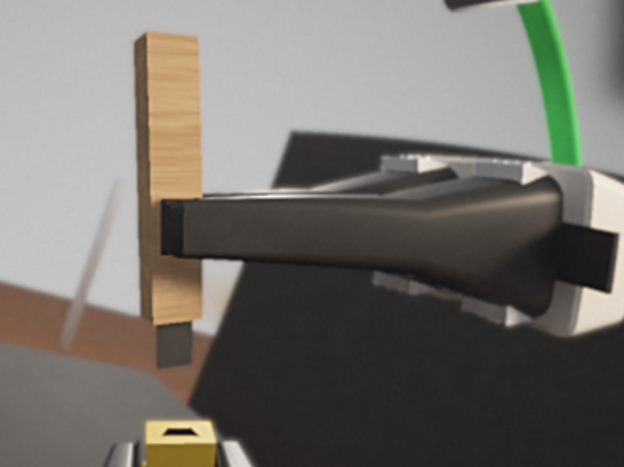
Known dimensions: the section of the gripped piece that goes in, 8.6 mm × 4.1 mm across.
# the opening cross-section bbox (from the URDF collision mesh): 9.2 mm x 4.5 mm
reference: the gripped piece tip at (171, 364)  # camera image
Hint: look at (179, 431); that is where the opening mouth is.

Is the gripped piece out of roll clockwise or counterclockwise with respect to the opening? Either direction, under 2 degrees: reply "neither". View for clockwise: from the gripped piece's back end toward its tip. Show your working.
Across its tip, its midline runs from (153, 366) to (187, 361)
Matched to the opening, that would run from (152, 364) to (189, 363)
So it's rolled about 20° counterclockwise
Answer: counterclockwise

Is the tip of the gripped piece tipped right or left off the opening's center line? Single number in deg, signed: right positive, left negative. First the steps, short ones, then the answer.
Tip at (171, 364)
50 mm back along its center line: (167, 134)
If it were straight, that would be at (173, 134)
The difference has a component of 5.9 px left
At about 4.85 px/mm, that's 5.9 / 4.85 = 1.2 mm
Its back end leans asin(1.2 / 50) = 1° that way, so its tip points right
Answer: 1

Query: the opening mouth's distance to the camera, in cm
12.0 cm

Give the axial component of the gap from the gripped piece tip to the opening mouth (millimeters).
16.6

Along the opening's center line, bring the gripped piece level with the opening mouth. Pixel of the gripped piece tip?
(169, 430)

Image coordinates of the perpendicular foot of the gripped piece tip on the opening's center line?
(182, 365)

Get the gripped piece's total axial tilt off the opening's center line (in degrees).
1
